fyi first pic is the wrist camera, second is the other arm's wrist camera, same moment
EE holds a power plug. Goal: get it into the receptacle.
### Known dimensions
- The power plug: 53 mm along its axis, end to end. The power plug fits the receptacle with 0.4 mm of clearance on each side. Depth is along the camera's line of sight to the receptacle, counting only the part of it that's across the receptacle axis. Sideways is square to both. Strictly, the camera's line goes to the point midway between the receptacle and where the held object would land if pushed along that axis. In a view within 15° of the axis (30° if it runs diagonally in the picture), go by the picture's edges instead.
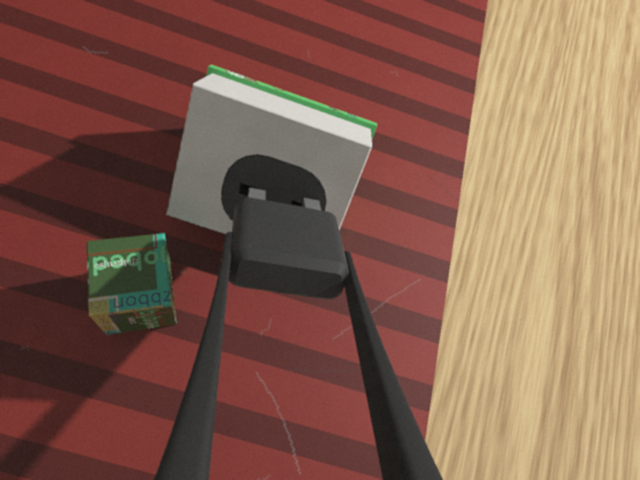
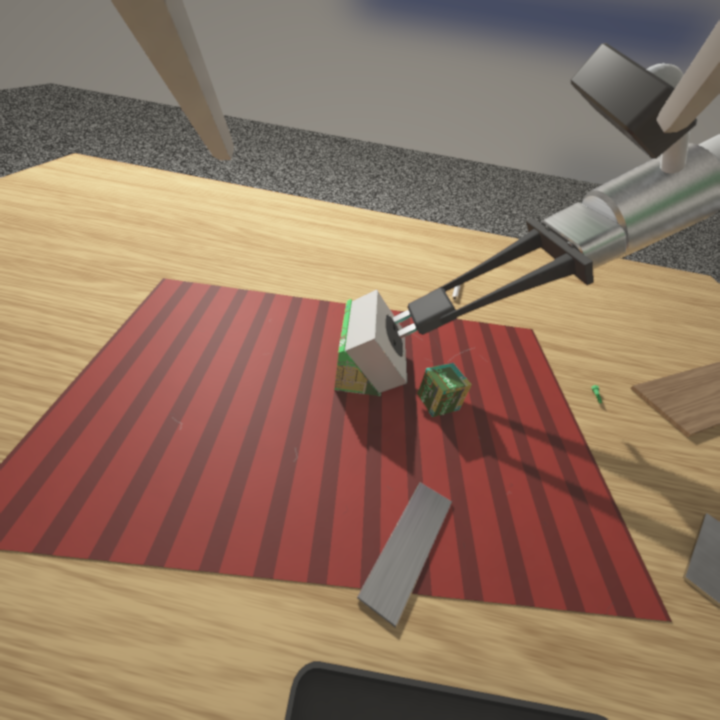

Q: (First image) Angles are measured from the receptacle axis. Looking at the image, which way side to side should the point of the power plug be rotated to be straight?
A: Right
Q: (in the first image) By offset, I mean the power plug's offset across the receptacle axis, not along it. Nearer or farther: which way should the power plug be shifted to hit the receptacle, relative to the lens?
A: Farther
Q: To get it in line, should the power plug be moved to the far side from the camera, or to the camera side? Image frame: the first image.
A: To the far side from the camera, 4.2 mm.
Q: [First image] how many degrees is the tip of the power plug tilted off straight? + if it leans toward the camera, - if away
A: +3°
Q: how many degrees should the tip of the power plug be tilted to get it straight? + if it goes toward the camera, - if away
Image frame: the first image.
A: -3°
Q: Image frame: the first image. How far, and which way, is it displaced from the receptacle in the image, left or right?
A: 3.7 mm right
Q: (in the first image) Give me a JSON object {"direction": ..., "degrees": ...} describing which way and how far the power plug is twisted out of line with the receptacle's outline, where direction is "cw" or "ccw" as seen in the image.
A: {"direction": "ccw", "degrees": 4}
